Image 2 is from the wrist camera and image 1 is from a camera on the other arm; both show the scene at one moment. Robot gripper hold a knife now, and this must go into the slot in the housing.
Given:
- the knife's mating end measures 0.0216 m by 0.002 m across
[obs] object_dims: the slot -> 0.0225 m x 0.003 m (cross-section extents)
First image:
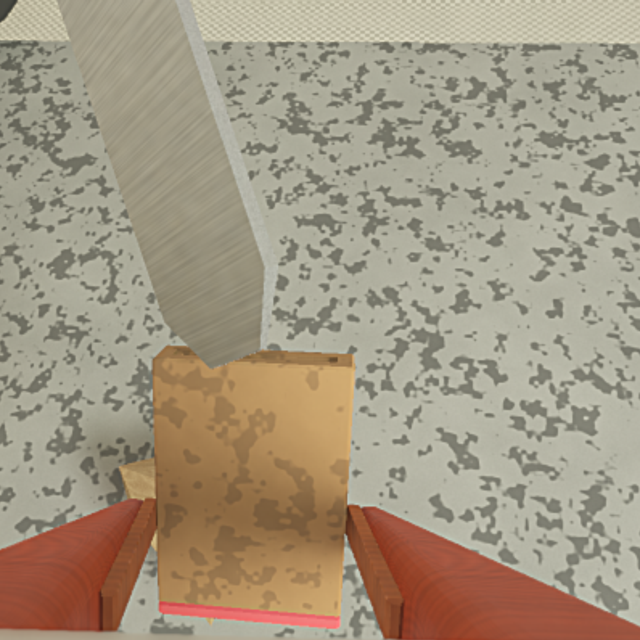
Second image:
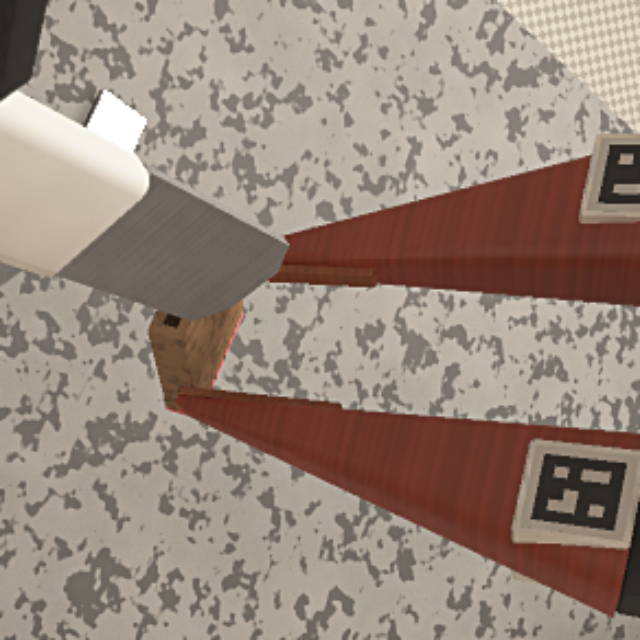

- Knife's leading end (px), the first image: [237, 359]
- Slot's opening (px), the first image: [255, 355]
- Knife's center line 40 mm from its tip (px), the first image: [131, 42]
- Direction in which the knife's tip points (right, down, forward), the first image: [0.32, 0.95, 0.00]
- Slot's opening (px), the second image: [191, 275]
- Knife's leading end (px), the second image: [254, 287]
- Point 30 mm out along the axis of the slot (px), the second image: [178, 191]
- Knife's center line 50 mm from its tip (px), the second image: [127, 233]
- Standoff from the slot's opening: 2.8 mm
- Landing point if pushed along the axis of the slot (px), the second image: [254, 294]
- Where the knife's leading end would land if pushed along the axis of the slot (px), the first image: [237, 381]

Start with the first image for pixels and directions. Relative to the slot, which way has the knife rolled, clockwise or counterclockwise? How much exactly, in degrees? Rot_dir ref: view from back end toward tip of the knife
Clockwise, 41°

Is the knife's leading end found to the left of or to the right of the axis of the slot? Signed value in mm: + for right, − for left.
-2.3

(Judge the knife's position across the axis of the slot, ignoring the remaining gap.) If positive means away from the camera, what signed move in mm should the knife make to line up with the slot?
+12.4 mm

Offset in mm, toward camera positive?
12.4 mm

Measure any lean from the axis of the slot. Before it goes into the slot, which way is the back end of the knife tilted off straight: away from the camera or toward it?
The back end is tilted 17° away from the camera.

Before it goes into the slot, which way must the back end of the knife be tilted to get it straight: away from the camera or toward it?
The back end must be tilted 17° toward the camera.

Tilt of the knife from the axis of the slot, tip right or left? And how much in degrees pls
Right, 19°
